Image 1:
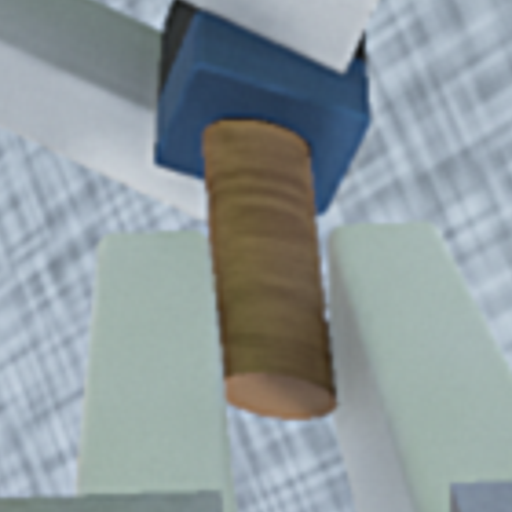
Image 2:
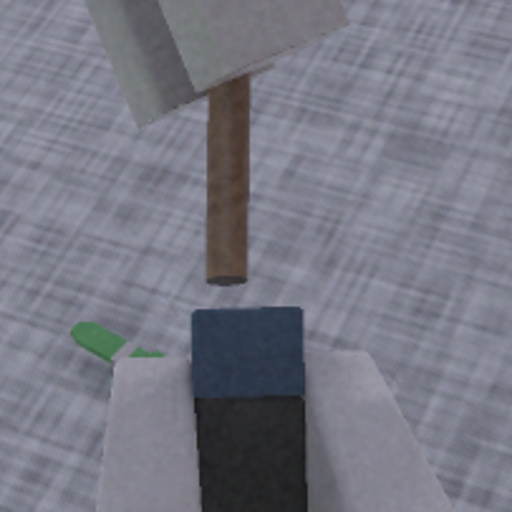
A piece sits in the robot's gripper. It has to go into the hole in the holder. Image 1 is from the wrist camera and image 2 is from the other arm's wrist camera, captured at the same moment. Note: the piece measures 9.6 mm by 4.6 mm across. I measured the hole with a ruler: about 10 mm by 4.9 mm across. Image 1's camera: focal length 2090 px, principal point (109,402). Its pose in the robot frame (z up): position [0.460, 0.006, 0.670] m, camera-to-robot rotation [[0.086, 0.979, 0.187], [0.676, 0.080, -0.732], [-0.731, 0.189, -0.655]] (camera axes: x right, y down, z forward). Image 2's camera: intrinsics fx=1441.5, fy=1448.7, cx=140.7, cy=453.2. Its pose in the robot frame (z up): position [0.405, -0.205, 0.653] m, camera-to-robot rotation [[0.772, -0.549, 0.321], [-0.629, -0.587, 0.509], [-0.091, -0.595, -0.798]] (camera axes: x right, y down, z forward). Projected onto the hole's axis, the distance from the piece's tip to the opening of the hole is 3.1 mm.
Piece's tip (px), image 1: (256,143)
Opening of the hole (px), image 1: (261,143)
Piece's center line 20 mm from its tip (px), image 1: (268,297)
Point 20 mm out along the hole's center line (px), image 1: (261,282)
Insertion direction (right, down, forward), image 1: [0.05, -0.66, 0.75]
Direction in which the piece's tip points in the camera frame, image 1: [0.00, -0.71, 0.71]
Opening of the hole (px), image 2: (243,309)
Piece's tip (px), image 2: (226,281)
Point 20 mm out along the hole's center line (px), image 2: (239,124)
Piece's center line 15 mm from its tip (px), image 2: (228,142)
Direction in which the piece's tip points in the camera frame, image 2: [-0.01, 1.00, 0.00]
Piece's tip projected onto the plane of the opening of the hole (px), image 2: (227,309)
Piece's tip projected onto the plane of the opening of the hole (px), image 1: (256,123)

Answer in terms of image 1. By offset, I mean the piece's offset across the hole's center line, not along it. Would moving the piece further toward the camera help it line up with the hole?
No

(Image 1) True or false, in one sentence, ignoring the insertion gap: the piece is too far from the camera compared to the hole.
False, it is not too far from the camera.

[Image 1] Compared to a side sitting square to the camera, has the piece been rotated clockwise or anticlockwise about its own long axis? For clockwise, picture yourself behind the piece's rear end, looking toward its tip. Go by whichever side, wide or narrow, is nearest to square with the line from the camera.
Clockwise

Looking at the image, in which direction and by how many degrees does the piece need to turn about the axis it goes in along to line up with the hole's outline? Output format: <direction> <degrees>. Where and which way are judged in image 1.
clockwise 4

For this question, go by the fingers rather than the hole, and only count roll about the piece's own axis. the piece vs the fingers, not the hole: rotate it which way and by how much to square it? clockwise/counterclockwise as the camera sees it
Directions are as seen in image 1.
counterclockwise, 17°

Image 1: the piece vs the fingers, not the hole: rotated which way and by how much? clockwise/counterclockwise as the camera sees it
clockwise, 17°

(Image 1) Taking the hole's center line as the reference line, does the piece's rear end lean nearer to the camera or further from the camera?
Further

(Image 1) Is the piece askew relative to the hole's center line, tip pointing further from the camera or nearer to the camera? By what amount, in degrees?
4° nearer

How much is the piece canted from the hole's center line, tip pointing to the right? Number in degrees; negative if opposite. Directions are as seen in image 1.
-3

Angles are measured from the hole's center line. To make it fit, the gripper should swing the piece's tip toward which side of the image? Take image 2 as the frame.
Right

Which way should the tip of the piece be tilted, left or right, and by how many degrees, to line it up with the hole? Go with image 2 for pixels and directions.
Right, 2 degrees
